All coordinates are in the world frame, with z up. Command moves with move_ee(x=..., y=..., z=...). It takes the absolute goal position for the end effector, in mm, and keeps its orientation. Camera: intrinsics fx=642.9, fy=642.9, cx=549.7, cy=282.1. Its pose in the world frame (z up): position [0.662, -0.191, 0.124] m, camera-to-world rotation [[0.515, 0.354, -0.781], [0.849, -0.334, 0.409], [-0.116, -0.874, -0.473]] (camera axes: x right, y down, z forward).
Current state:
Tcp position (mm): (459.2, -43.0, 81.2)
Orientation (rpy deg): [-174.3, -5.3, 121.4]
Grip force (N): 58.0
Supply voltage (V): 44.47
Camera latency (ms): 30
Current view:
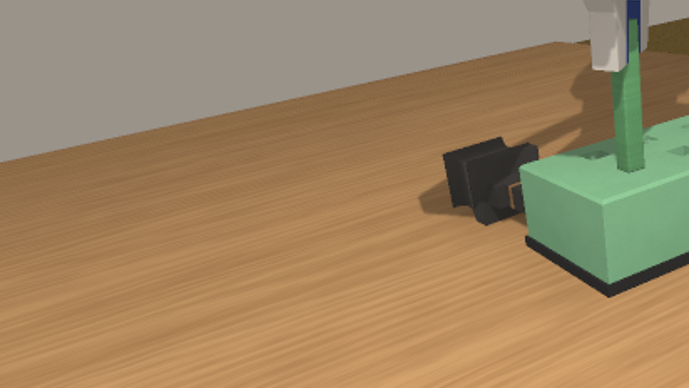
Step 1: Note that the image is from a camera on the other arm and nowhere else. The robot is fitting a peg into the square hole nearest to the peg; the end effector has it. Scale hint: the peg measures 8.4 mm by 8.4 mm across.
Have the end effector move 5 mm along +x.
move_ee(x=464.2, y=-43.0, z=81.2)
